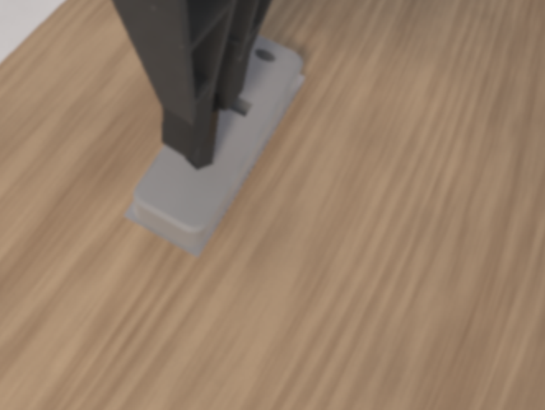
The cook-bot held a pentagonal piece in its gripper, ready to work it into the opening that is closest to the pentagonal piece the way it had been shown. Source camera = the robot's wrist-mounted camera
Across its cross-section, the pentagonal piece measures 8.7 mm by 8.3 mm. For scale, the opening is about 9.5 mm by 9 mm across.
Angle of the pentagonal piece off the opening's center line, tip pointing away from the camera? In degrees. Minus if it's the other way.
+4

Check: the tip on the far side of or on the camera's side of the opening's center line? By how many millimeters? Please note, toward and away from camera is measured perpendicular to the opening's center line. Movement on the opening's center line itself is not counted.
Camera's side, 1 mm
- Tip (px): [201, 156]
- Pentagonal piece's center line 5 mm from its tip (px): [201, 149]
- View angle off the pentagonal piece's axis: 25 degrees
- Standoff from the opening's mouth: 1 mm
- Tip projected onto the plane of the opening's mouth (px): [201, 158]
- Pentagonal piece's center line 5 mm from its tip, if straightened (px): [202, 148]
